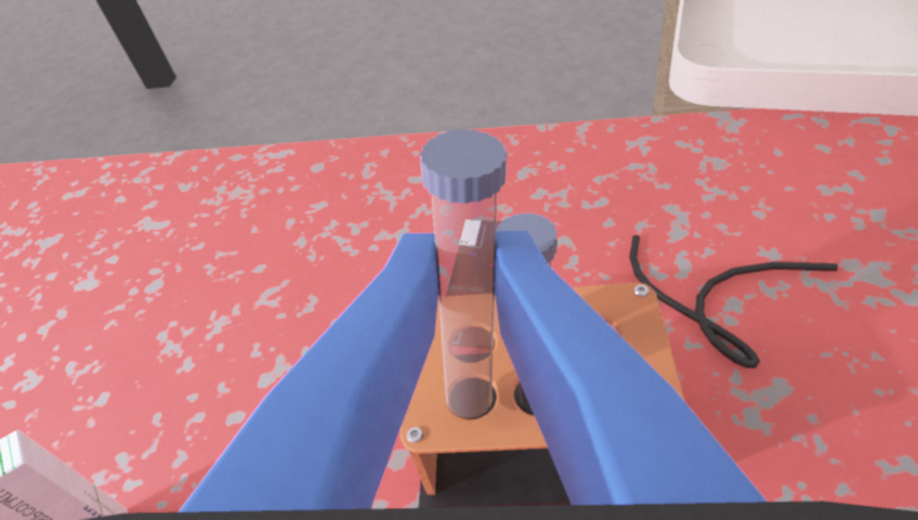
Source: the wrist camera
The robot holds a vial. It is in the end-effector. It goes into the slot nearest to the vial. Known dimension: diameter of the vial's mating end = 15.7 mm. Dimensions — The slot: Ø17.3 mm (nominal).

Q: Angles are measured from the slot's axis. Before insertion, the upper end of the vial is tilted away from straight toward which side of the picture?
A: Right
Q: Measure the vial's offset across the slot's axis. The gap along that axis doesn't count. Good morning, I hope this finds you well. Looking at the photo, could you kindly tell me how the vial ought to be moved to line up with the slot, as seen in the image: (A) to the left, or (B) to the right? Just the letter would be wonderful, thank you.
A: B
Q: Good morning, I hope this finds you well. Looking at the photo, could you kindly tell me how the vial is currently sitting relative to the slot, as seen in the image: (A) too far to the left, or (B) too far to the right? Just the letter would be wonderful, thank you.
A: A
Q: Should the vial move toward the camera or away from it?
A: away
